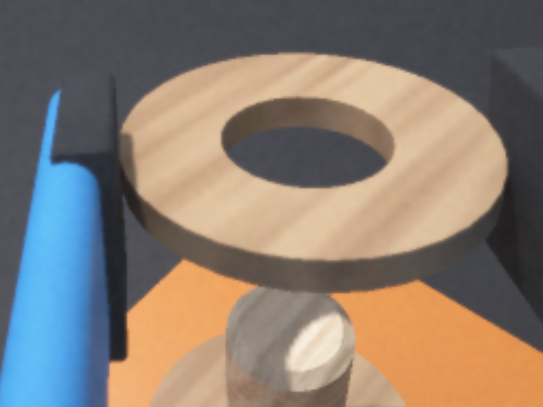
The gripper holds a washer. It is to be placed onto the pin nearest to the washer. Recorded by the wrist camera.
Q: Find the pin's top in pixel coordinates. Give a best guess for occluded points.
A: (290, 325)
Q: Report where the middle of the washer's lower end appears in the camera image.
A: (305, 170)
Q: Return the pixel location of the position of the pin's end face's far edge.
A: (294, 284)
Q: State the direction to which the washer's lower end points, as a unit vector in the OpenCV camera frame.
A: [0.05, 0.89, 0.44]
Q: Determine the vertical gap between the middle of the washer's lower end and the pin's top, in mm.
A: 32.3 mm
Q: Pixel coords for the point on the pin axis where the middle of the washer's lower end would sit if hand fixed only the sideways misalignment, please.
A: (304, 174)
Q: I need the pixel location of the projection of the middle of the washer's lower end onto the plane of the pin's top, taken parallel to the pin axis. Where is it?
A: (291, 322)
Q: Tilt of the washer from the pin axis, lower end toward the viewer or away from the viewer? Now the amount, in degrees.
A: Toward, 12°
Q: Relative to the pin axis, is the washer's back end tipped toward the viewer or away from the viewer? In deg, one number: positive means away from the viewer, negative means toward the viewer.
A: 12
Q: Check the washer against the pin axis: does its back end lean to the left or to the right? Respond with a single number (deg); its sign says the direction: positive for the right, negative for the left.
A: -2
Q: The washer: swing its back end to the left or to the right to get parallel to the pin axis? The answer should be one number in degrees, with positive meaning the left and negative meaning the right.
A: -2
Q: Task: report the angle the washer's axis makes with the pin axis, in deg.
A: 13°
